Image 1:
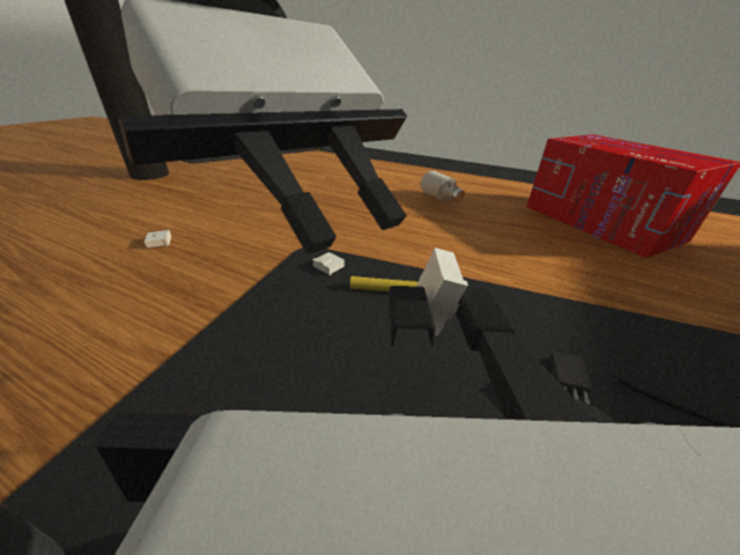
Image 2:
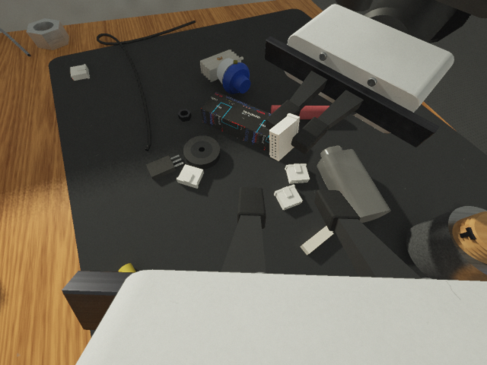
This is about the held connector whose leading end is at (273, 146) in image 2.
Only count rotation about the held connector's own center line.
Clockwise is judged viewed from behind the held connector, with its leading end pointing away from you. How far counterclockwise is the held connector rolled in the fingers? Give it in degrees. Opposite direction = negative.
-15
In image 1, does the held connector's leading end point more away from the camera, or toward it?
Away
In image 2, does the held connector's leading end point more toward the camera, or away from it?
Toward
